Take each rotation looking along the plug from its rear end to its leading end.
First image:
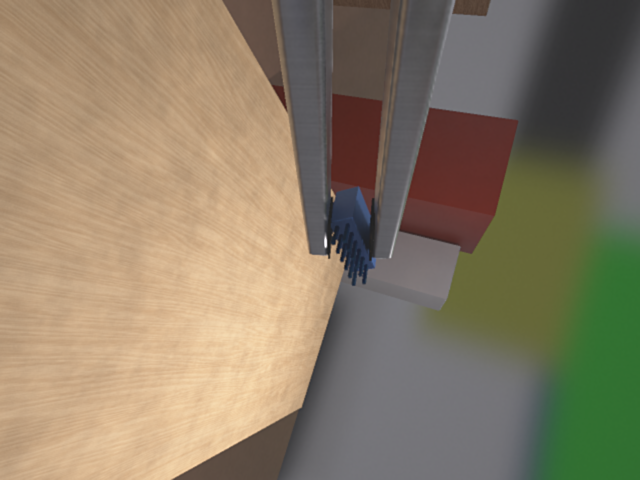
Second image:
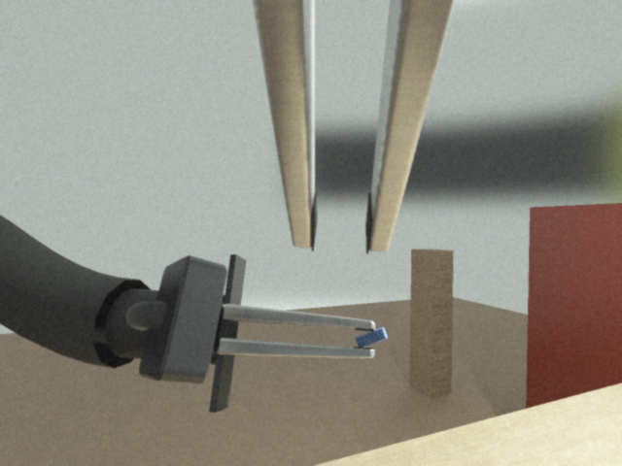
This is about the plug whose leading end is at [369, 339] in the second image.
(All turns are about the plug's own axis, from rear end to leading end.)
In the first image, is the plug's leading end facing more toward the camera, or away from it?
Toward
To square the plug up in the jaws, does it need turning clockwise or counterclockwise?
Counterclockwise
